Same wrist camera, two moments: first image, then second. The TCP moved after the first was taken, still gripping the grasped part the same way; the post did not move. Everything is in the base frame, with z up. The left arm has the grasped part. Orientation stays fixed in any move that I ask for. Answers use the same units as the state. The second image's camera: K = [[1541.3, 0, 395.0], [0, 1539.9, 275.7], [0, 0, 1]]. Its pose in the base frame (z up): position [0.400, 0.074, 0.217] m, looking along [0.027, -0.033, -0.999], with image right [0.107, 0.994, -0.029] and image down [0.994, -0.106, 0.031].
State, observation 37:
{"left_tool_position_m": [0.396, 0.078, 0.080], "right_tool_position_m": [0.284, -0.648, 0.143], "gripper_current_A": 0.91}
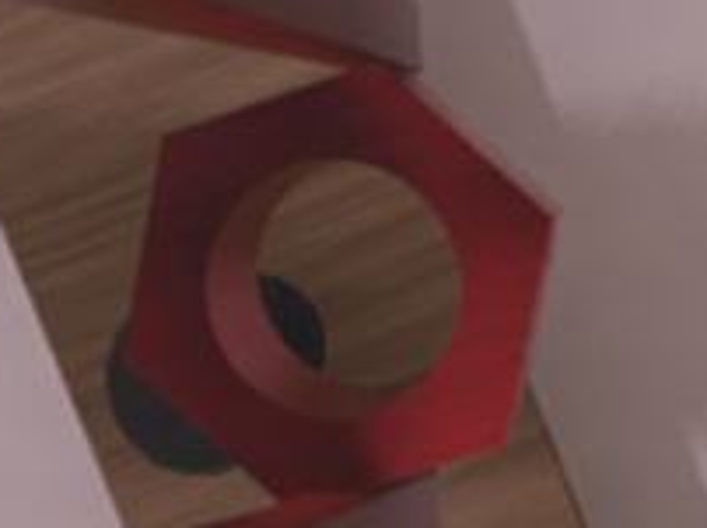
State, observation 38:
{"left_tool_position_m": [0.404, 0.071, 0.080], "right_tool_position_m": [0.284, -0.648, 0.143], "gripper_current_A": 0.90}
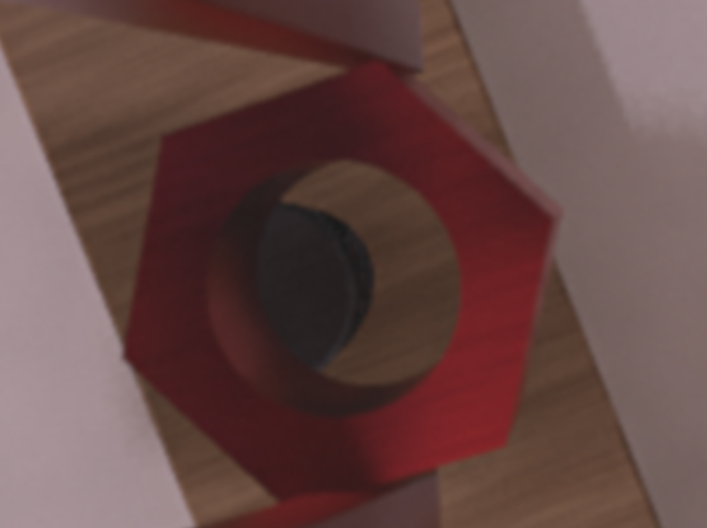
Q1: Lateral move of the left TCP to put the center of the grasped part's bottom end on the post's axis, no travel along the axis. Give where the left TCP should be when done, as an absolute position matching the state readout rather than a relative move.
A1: [0.406, 0.059, 0.080]
